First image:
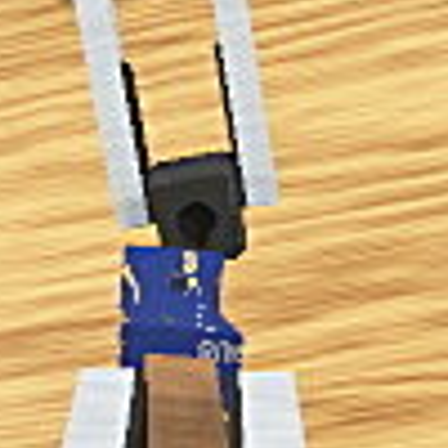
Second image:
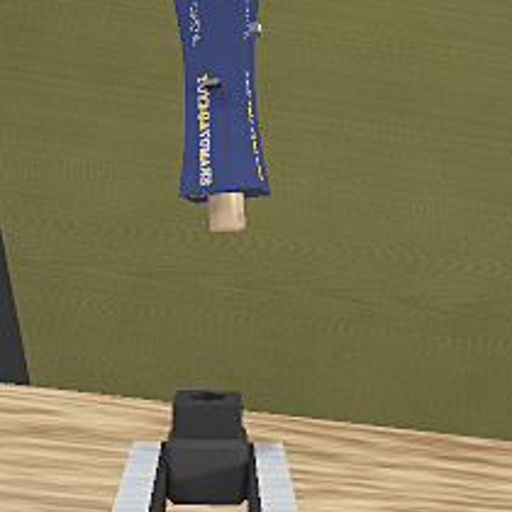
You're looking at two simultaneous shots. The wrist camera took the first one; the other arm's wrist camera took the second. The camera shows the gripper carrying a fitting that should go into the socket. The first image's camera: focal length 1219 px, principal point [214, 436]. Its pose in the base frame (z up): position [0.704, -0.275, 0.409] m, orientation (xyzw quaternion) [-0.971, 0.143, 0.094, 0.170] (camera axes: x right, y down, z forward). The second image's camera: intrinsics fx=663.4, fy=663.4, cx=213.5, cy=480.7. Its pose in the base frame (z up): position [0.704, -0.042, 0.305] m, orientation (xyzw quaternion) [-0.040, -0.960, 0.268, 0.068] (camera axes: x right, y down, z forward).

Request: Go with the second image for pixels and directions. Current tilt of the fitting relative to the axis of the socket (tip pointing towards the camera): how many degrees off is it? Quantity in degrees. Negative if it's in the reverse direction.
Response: +2.7
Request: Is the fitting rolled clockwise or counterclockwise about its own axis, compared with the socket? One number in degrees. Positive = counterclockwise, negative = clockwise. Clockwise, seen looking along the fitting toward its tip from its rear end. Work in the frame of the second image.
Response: -16.7
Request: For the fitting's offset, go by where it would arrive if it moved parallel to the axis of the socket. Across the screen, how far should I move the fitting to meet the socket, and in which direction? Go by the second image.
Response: 4 mm to the left
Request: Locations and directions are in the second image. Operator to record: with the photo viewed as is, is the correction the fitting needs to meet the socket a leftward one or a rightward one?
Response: Leftward
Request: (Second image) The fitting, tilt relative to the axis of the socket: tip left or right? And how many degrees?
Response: 3.6° right
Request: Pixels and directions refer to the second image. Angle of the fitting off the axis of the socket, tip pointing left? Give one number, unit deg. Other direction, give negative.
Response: -3.6
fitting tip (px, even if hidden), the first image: [170, 271]
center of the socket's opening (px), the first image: [196, 222]
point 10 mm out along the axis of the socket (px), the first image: [195, 232]
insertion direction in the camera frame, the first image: [0.01, -0.37, 0.93]
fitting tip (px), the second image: [227, 230]
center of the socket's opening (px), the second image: [207, 397]
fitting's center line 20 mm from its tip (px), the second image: [222, 131]
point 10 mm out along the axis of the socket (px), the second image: [208, 354]
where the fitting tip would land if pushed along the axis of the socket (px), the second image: [225, 396]
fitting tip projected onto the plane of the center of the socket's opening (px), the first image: [178, 229]
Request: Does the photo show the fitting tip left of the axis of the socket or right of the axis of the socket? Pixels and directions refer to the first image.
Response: left
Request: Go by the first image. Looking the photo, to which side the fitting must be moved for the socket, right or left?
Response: Right
